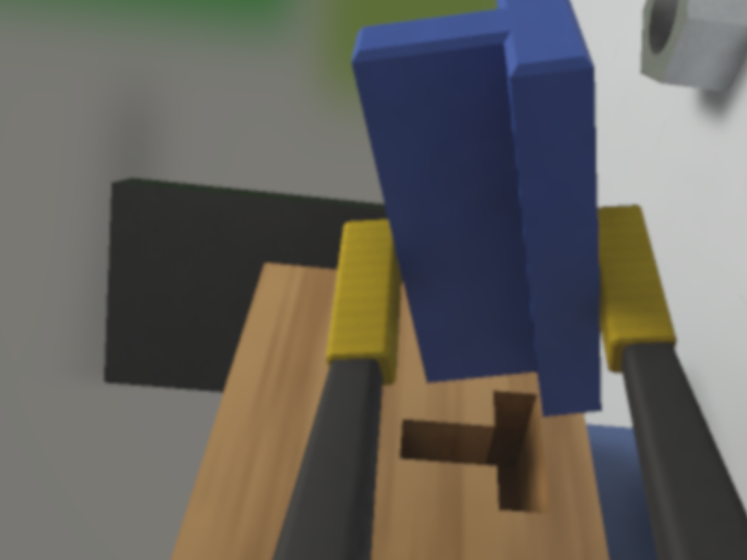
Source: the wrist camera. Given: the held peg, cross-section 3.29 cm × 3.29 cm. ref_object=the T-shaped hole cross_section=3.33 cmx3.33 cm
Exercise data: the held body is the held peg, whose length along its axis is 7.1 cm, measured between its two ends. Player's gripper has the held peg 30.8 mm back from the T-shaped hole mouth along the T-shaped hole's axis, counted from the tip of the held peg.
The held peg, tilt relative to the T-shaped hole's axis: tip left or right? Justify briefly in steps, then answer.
Tip at [507, 358]
50 mm back along its center line: [480, 149]
If it were straight, that would be at [558, 148]
The difference has a component of 76.0 px left
At about 6.12 px/mm, that's 76.0 / 6.12 = 12.4 mm
Its rear end leans asin(12.4 / 50) = 14° that way, so its tip points right
Final answer: Right
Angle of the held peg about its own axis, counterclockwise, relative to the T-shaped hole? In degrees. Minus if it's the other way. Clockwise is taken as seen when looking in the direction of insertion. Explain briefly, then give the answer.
Across its tip, its midline runs from [433, 366] to [582, 351]
Matched to the T-shaped hole, that would run from [433, 365] to [582, 352]
So it's rolled about 1° counterclockwise
Final answer: 1
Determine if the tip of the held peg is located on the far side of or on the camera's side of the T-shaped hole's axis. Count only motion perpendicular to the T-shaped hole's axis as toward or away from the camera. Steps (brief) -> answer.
Tip at [507, 358], T-shaped hole at [472, 443]
Gap along the axis ≈ 30.8 mm
Pushed straight in, it lands at [485, 451]
Its miss has a component of 3.9 px towards the camera
Scale that way ≈ 3.56 px/mm
Offset = 3.9 / 3.56 = 1.1 mm
Final answer: Camera's side
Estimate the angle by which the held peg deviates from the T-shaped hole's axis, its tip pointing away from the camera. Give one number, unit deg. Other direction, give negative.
3
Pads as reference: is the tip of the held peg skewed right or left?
Right
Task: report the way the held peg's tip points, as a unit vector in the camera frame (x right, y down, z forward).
[0.13, 0.78, 0.61]
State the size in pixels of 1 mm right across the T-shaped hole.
4.3
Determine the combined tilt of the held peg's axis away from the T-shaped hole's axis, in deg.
15°
